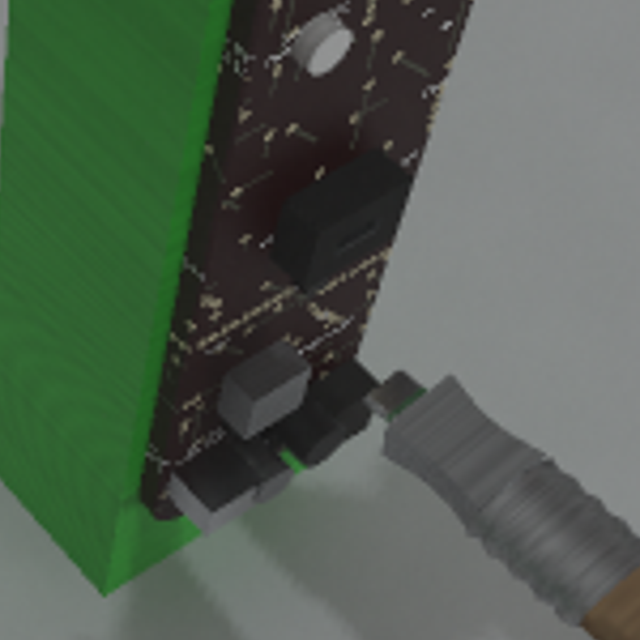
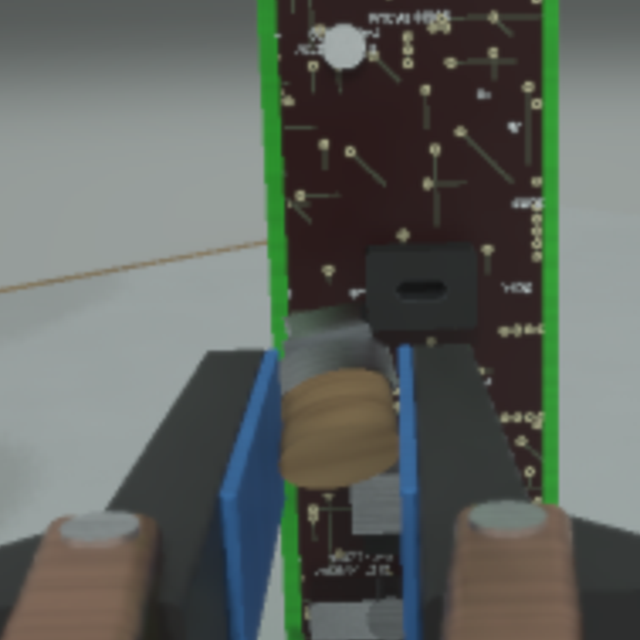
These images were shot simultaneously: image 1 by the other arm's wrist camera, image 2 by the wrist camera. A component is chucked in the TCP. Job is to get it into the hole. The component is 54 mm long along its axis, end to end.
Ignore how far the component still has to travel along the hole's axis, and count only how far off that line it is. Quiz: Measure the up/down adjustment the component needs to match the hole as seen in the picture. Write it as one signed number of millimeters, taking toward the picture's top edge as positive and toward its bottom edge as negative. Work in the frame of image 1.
+10 mm

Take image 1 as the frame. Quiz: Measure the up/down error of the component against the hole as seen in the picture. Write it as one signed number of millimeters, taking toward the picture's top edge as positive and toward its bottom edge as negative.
-10 mm

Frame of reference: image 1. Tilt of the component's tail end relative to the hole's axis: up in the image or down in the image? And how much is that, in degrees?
Up, 2 degrees

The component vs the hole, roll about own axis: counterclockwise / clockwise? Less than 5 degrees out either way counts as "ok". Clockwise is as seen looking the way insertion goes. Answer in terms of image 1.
Counterclockwise

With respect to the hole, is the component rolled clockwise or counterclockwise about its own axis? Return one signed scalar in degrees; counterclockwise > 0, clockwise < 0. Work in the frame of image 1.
10

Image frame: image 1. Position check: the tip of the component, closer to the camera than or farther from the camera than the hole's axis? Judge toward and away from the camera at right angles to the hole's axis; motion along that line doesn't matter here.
Closer

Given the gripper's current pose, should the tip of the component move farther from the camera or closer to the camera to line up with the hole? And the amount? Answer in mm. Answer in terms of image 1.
Farther, 7 mm

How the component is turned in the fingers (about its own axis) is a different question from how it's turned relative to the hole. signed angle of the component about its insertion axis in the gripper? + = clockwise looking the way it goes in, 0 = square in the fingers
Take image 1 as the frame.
-10°

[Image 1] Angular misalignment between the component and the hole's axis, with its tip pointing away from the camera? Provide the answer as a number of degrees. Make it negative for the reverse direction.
0
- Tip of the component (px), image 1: [383, 385]
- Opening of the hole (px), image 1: [358, 235]
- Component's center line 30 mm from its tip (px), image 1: [588, 565]
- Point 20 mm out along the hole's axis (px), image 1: [479, 346]
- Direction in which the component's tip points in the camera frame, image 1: [-0.60, -0.66, 0.45]
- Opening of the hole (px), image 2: [421, 290]
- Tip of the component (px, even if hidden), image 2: [328, 327]
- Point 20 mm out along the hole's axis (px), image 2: [429, 324]
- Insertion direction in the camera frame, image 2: [-0.05, -0.23, 0.97]
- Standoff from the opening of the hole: 18 mm
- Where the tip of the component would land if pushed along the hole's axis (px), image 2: [330, 297]
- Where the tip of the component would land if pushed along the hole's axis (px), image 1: [279, 285]

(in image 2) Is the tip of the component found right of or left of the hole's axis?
Left
